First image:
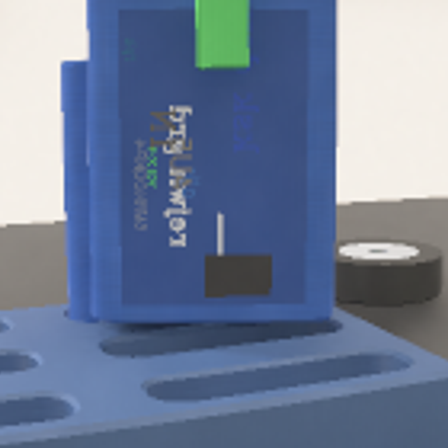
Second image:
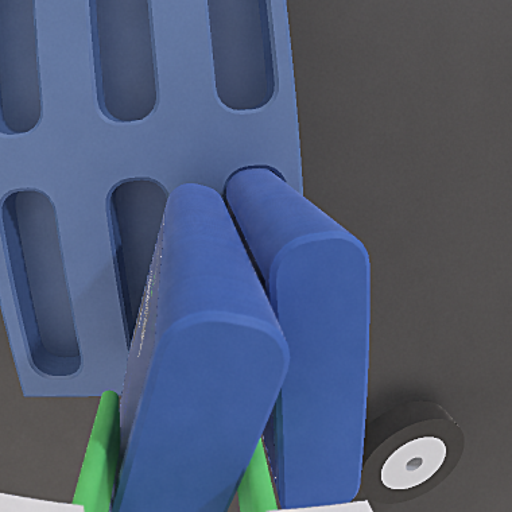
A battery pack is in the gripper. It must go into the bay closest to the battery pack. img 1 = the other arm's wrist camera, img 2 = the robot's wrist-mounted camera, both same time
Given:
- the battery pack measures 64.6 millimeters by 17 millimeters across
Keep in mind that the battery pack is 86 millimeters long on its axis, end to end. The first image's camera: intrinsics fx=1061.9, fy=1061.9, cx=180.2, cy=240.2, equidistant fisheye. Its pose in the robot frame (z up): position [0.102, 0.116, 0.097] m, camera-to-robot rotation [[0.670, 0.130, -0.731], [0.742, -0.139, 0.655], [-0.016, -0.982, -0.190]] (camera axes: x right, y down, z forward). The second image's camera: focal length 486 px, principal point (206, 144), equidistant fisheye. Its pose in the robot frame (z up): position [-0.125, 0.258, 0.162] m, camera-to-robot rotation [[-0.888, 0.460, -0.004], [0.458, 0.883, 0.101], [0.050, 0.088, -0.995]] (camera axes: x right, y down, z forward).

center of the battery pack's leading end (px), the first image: (212, 315)
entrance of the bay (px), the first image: (224, 335)
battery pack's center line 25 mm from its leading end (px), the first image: (212, 223)
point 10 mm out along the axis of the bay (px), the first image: (224, 298)
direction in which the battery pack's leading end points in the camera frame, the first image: [0.00, 0.98, 0.18]
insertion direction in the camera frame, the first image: [0.02, 0.98, 0.19]
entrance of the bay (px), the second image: (148, 284)
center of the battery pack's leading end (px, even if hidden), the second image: (174, 285)
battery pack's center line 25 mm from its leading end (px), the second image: (174, 322)
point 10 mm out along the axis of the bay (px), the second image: (146, 296)
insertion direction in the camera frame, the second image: [-0.05, -0.09, 0.99]
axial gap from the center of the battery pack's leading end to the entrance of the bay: 3.3 mm
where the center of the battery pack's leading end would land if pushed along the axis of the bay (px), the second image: (174, 281)
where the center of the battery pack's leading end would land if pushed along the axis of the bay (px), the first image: (212, 327)
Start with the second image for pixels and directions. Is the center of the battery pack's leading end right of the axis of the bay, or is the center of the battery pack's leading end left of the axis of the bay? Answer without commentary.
right
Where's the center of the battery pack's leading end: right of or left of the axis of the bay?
right
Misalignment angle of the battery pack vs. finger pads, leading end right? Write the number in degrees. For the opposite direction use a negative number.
-1
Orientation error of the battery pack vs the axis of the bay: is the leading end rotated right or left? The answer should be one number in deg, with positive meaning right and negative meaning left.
-1
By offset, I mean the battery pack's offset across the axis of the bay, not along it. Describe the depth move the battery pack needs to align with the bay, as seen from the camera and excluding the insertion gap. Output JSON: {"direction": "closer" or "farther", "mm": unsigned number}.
{"direction": "farther", "mm": 1.8}
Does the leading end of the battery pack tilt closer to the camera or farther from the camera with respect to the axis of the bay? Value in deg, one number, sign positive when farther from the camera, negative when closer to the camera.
-1
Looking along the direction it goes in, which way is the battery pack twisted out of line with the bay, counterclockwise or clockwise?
It's twisted 20° clockwise out of line.
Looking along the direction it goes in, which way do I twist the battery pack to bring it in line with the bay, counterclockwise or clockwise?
Twist it 20° counterclockwise.
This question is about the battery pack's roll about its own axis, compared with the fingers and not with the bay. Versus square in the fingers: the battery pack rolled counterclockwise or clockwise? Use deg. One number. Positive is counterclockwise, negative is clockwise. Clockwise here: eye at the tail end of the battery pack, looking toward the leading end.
-12
